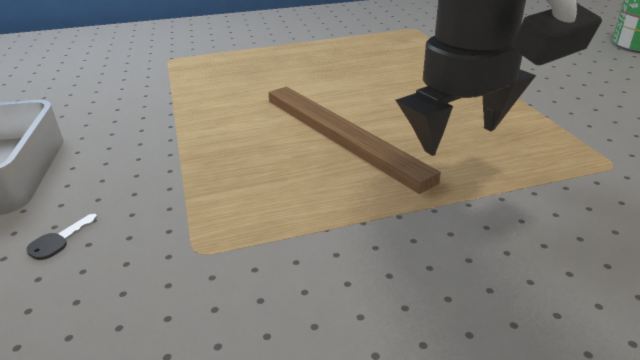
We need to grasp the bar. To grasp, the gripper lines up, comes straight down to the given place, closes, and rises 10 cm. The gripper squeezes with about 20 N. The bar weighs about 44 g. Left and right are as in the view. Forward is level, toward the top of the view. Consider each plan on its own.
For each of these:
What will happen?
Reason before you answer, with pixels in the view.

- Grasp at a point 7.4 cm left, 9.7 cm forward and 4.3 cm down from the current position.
Open fingertips: [337, 141] and [386, 123]
Their height above the table: 0.0 cm
Way in: a finger hits the bar at [338, 132].
Answer: A finger hits the bar on the way in.

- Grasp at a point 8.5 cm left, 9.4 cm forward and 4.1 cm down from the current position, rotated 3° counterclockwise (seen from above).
Open fingertips: [326, 142] and [374, 123]
Their height above the table: 0.2 cm
Way in: clear.
The fingers overlap it by 1.0 cm from their tips.
Width at the pads: 2.4 cm
Once gripped, the pads press on it head-on.
Weight: about 44 g
Center of mass: [342, 131], 0.2 cm horizontally from the middle of where it's gripped
The pads can hold that.
Answer: It's held firmly, and lifts cleanly.

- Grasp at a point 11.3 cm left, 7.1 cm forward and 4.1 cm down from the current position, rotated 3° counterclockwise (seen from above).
Open fingertips: [297, 154] and [349, 134]
Their height above the table: 0.2 cm
Way in: a finger hits the bar at [347, 124].
Answer: A finger hits the bar on the way in.

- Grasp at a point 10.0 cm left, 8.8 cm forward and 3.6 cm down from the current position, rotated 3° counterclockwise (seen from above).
Open fingertips: [311, 141] and [361, 121]
Their height above the table: 0.7 cm
Way in: clear.
The fingers overlap it by 0.5 cm from their tips.
Width at the pads: 2.4 cm
Once gripped, the pads press on it head-on.
Weight: about 44 g
Center of mass: [342, 131], 0.3 cm horizontally from the middle of where it's gripped
The pads can hold that.
Answer: It's held firmly, and lifts cleanly.

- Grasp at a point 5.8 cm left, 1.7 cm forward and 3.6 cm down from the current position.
Open fingertips: [357, 179] and [413, 156]
Their height above the table: 0.8 cm
Way in: clear.
The fingers overlap it by 0.5 cm from their tips.
Width at the pads: 2.4 cm
Once gripped, the pads press on it head-on.
Weight: about 44 g
Center of mass: [342, 131], 8.0 cm horizontally from the middle of where it's gripped
The pads can hold that.
Answer: It's held firmly, and lifts cleanly.

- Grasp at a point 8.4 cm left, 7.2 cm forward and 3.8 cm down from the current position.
Open fingertips: [327, 150] and [379, 131]
Their height above the table: 0.5 cm
Way in: clear.
The fingers overlap it by 0.7 cm from their tips.
Width at the pads: 2.4 cm
Once gripped, the pads press on it head-on.
Weight: about 44 g
Center of mass: [342, 131], 2.0 cm horizontally from the middle of where it's gripped
The pads can hold that.
Answer: It's held firmly, and lifts cleanly.
